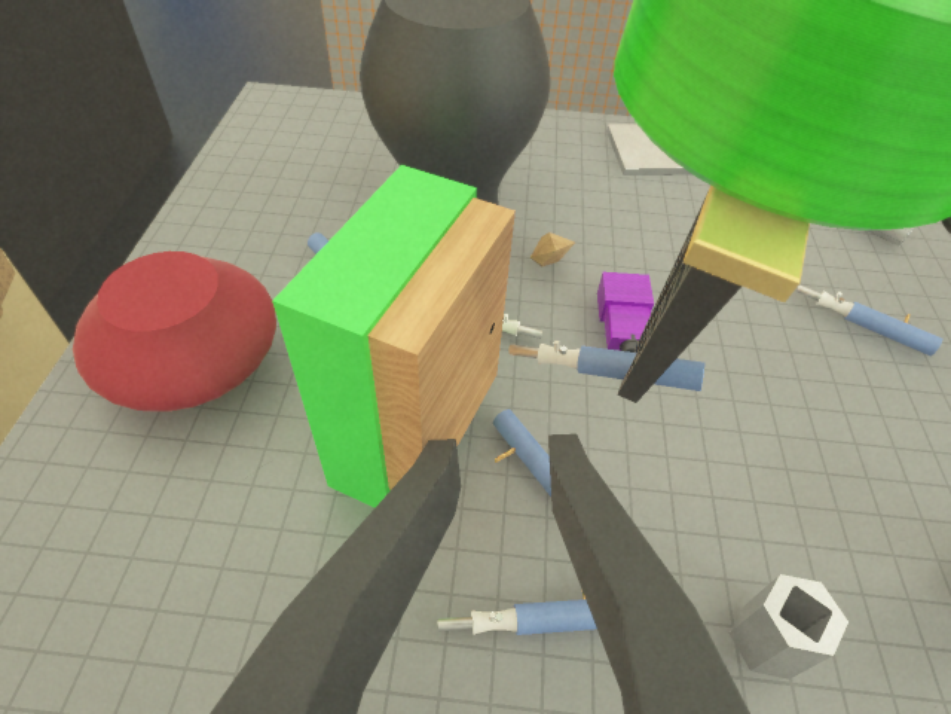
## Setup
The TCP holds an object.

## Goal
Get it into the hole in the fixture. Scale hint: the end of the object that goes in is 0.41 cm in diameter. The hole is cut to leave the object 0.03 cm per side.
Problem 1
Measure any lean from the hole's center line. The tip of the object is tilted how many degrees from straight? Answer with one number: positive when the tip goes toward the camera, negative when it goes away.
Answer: -8°
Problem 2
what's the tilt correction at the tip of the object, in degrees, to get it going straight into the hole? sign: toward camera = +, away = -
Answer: +8°
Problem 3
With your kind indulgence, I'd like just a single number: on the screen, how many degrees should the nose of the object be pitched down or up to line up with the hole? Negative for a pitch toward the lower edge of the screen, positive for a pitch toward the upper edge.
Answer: +12°
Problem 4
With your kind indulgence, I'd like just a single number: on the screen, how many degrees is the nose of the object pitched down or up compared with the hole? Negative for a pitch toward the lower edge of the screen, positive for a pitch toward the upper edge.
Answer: -12°
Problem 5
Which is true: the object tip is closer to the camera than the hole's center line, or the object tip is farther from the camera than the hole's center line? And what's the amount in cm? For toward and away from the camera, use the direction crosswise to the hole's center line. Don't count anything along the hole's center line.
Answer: Unclear from this view: probably between 0.00 cm and 1.00 cm farther. A closer look or another angle would help.
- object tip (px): (510, 349)
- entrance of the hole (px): (492, 328)
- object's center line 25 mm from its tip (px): (574, 358)
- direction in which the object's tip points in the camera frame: [-0.92, -0.14, 0.36]
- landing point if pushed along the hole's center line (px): (490, 342)
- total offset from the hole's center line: 0.75 cm
